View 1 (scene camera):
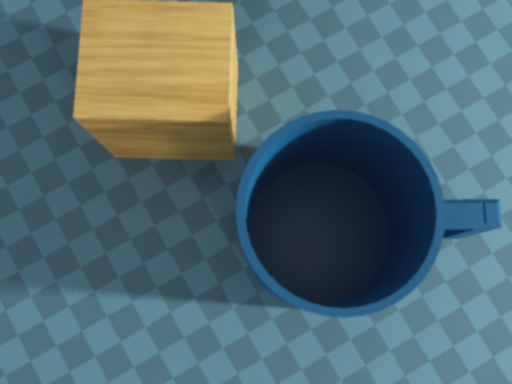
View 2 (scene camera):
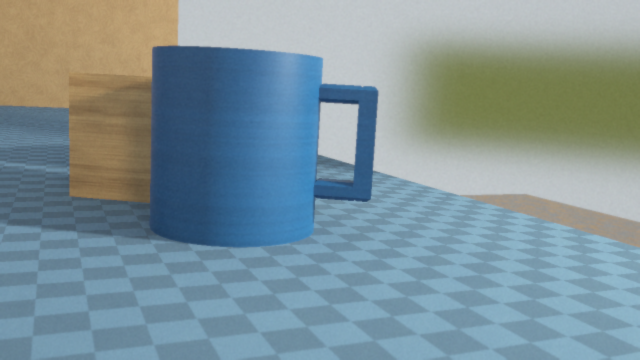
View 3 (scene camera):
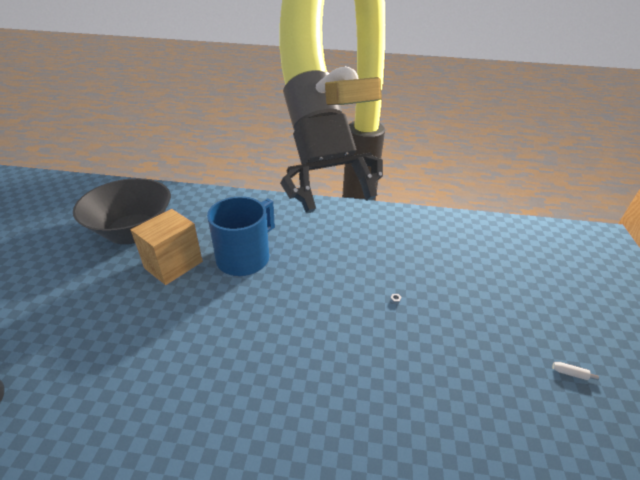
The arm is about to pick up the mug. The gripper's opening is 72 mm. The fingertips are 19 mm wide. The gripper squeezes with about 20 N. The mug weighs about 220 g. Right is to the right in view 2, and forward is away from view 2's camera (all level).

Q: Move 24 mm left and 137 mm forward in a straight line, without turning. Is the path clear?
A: Yes
